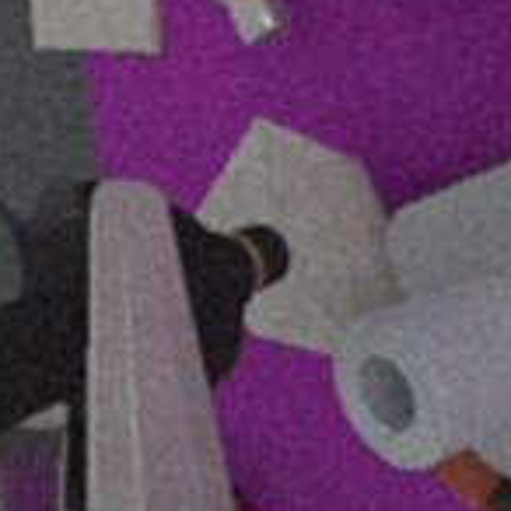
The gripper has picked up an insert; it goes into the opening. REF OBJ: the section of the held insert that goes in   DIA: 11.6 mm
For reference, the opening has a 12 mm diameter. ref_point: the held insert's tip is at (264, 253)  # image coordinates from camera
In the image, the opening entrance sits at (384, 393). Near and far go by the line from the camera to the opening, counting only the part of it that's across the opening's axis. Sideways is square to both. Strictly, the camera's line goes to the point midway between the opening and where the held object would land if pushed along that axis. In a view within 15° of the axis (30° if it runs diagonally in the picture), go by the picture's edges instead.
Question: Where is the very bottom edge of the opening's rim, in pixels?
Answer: (400, 432)
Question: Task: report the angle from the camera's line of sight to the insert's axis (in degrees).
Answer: 36°
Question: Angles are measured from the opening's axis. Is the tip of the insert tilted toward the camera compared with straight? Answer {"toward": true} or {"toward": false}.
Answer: {"toward": false}
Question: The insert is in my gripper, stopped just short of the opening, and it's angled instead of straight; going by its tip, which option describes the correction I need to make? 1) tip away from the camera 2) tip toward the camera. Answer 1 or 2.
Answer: 2
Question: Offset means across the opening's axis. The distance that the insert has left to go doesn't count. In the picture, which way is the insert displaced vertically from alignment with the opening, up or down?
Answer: Up
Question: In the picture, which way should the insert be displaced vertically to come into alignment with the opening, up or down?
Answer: Down
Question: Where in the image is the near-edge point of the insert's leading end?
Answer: (286, 242)
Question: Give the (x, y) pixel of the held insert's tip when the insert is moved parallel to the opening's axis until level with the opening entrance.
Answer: (272, 251)
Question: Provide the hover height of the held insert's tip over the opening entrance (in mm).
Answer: 2.0 mm
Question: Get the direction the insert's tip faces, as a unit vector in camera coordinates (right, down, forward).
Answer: [0.67, -0.09, 0.73]
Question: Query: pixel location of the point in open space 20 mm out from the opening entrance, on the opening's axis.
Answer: (286, 435)
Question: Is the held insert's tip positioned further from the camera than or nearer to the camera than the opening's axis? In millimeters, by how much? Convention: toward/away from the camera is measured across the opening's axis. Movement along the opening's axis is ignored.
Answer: Further, 14.2 mm
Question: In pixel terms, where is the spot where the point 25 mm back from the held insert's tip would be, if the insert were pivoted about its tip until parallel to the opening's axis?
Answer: (147, 286)
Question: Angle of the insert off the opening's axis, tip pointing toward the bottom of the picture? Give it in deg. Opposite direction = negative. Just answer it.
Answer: -6
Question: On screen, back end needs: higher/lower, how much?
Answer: Higher, 6°
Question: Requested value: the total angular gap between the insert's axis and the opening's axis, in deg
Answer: 20°
